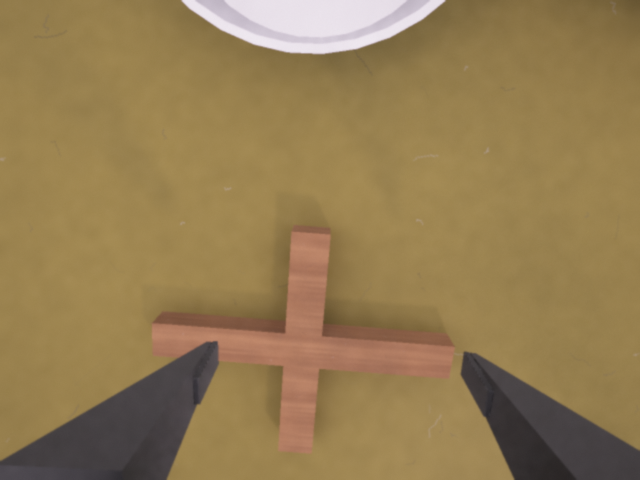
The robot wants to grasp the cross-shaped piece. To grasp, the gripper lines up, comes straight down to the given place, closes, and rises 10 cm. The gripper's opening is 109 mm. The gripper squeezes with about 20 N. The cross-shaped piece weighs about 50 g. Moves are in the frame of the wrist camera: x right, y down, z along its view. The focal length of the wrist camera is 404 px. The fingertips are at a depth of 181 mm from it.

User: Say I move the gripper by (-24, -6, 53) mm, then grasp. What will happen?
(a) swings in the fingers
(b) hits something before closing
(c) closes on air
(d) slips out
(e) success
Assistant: b

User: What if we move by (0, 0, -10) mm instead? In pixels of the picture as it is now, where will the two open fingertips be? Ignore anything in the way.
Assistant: (213, 358) and (469, 369)

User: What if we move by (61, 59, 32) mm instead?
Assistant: (348, 447) and (555, 456)

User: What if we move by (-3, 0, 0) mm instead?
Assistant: (211, 352) and (454, 362)

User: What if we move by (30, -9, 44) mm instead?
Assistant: (292, 313) and (488, 321)
